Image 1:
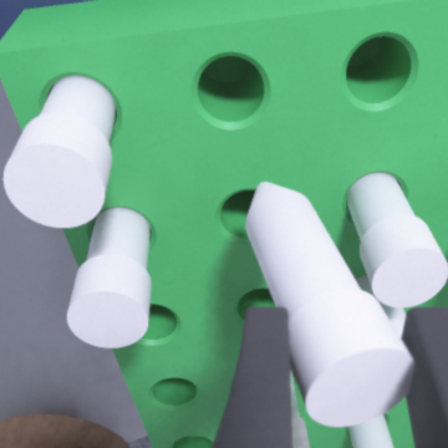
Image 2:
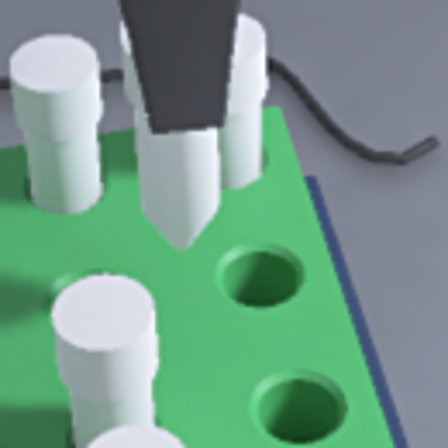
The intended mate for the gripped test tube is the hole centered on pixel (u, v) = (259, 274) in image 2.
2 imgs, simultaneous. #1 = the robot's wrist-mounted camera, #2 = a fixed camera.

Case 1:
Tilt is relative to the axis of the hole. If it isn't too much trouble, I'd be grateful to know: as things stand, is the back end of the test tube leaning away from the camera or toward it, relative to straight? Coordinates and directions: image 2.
Toward
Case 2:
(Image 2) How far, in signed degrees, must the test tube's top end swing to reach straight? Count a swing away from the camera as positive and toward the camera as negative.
+9°
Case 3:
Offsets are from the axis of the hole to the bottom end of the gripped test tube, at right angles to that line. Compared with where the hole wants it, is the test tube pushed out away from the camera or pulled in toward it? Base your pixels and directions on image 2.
Pulled in
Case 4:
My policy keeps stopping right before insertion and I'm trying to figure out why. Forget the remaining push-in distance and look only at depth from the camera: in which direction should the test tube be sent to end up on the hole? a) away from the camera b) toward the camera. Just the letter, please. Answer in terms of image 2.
a
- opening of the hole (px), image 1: [231, 92]
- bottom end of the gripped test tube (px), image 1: [264, 189]
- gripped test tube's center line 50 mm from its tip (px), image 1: [336, 337]
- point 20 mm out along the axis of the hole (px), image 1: [236, 130]
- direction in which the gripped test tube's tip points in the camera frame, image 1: [-0.26, -0.64, 0.72]
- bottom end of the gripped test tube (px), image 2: [181, 242]
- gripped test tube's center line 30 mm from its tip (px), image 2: [177, 146]
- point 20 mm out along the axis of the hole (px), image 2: [258, 204]
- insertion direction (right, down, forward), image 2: [0.03, 0.80, 0.60]
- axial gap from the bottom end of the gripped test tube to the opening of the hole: 17 mm
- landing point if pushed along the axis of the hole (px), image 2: [184, 303]
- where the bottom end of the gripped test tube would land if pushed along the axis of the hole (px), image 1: [258, 153]
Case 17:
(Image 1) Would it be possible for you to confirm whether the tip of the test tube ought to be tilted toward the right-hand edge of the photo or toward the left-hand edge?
It ought to be tilted toward the right-hand edge.
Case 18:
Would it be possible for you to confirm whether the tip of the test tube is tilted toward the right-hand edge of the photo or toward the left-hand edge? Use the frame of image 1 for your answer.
It is tilted toward the left-hand edge.
